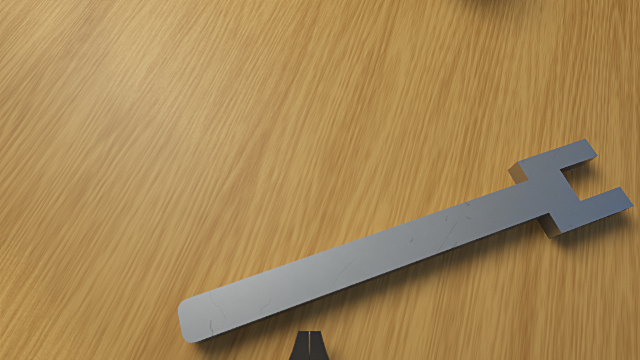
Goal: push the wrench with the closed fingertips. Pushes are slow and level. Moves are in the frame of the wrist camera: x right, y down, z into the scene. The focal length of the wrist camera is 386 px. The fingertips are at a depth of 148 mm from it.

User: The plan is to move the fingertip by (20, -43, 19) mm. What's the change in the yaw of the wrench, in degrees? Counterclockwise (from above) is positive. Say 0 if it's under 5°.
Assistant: -16

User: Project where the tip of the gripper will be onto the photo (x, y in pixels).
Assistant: (356, 226)

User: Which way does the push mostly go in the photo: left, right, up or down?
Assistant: up

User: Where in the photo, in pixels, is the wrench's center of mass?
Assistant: (431, 236)
